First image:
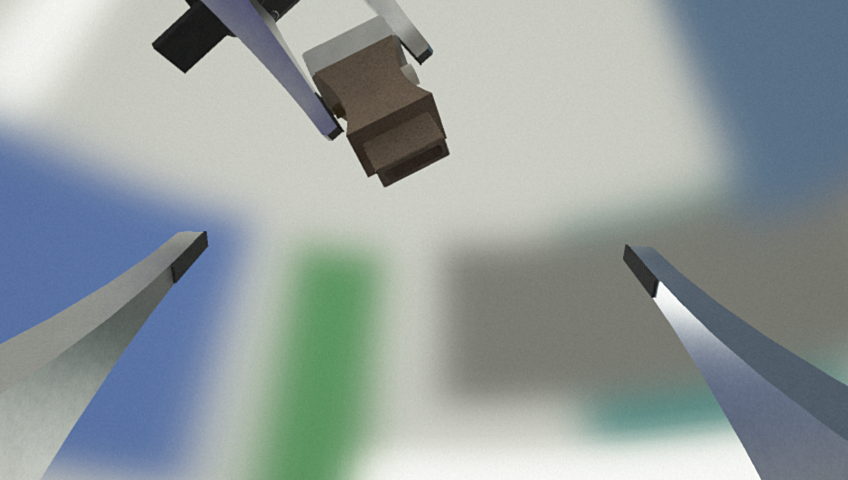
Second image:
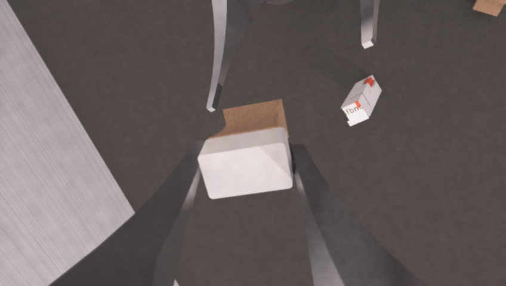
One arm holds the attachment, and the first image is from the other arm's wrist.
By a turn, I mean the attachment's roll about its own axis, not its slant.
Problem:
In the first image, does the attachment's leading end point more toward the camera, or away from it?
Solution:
toward

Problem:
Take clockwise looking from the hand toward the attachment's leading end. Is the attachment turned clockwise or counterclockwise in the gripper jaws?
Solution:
counterclockwise

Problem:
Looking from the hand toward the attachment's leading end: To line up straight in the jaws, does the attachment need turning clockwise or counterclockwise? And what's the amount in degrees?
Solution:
14° clockwise
